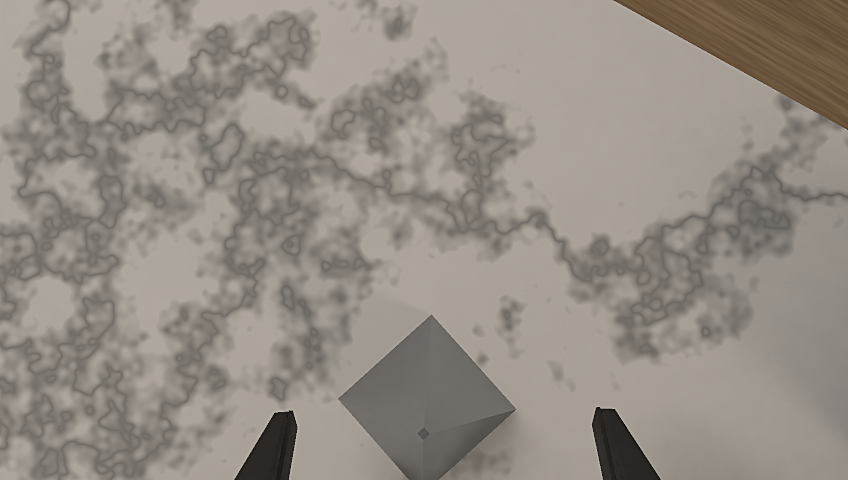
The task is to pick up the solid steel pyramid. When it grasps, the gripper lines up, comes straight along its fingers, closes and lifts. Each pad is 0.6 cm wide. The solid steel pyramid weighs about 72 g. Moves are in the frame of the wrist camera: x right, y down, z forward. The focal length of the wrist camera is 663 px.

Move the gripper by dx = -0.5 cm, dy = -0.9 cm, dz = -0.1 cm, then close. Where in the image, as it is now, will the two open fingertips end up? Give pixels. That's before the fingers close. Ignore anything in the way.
[268, 372] and [568, 369]

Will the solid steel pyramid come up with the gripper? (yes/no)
no

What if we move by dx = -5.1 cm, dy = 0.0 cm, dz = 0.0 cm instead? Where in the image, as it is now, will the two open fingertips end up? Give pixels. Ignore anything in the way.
[30, 419] and [326, 416]

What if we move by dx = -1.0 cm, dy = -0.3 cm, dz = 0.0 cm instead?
[240, 401] and [538, 398]
